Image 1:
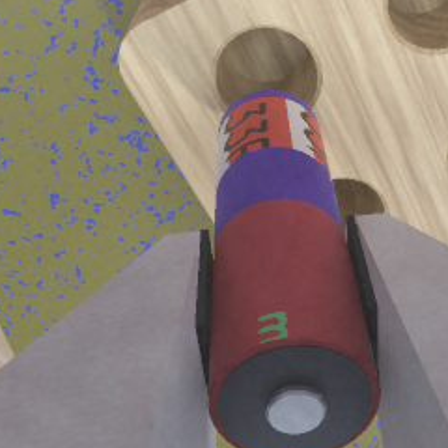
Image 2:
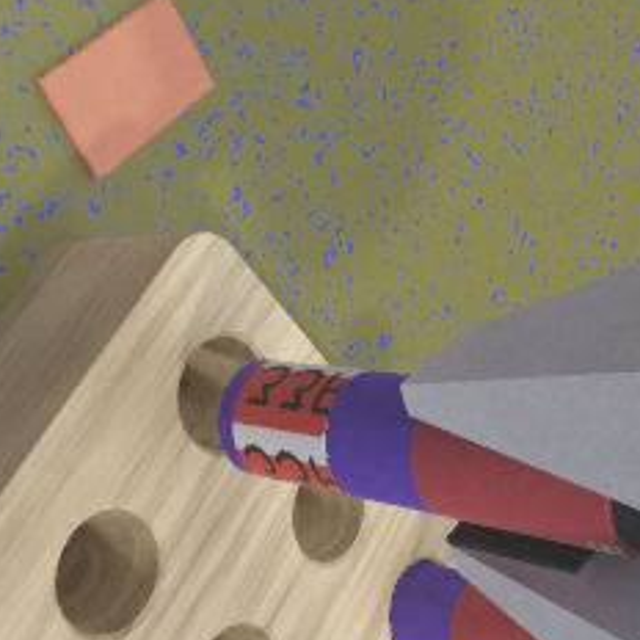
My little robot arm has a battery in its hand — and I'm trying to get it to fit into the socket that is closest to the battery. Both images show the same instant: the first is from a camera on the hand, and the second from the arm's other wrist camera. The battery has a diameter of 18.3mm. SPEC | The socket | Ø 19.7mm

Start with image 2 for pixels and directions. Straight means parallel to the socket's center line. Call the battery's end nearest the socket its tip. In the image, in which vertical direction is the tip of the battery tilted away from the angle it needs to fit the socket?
Up

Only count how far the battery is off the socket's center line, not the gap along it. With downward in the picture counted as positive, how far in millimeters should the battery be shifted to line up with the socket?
-3.1 mm

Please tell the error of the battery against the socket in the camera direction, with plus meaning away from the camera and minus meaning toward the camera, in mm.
-4.5 mm

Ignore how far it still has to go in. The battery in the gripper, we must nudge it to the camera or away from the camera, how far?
Away from the camera, 4.5 mm.
